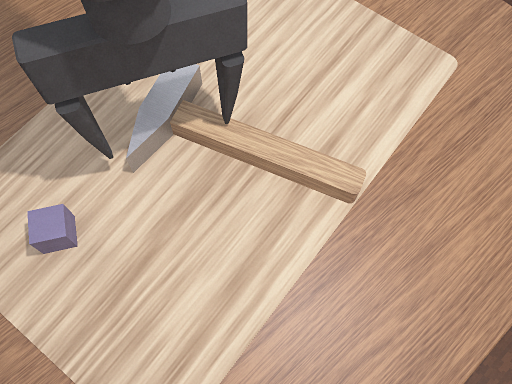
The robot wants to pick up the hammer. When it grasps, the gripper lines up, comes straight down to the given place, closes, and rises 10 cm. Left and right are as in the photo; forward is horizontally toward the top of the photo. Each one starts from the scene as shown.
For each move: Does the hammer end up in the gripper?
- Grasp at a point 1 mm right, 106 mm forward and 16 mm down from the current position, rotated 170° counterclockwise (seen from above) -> No
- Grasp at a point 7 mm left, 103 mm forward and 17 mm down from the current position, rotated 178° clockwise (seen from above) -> No
